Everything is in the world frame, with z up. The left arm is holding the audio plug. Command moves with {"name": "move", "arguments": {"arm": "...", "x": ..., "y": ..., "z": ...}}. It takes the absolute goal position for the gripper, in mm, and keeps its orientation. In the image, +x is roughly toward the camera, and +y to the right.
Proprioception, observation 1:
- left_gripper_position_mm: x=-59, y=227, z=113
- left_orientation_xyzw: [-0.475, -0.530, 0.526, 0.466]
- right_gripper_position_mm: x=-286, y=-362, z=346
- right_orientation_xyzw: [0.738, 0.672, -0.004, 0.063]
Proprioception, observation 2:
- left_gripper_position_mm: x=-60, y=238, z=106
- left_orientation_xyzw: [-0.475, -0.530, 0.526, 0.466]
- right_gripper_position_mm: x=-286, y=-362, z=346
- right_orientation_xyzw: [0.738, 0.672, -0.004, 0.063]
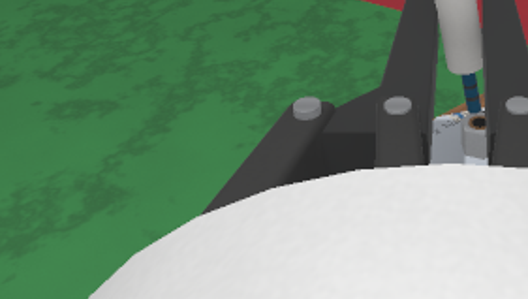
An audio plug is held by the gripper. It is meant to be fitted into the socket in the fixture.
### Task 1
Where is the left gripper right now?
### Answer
x=-60, y=238, z=106
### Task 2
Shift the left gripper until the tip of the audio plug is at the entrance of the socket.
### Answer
{"name": "move", "arguments": {"arm": "left", "x": -62, "y": 239, "z": 101}}
